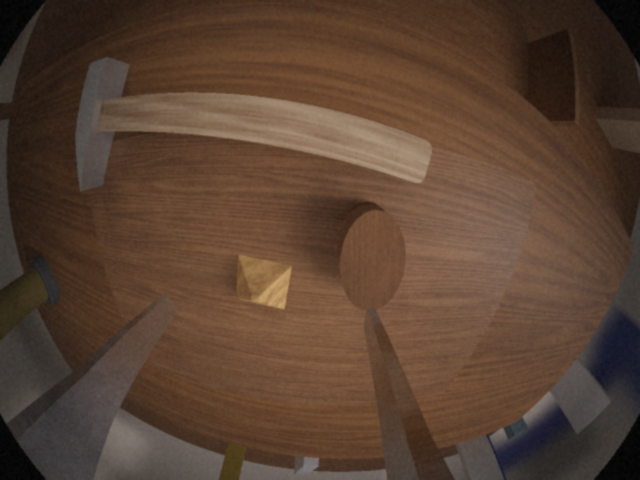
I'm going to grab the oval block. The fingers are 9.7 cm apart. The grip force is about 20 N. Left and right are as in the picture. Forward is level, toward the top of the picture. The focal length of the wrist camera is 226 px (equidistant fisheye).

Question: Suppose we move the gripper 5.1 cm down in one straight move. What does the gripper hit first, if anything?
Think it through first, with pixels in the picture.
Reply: Path of the gripper's tip: [258, 314] to [277, 264]
Height above the table: 5.8 cm to 0.6 cm
After 3.4 cm, a finger hits the oval block at [361, 272].
Answer: The oval block

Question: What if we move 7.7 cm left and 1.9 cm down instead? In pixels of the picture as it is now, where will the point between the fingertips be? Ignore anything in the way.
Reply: [155, 282]

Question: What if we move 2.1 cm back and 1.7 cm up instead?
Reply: [258, 370]
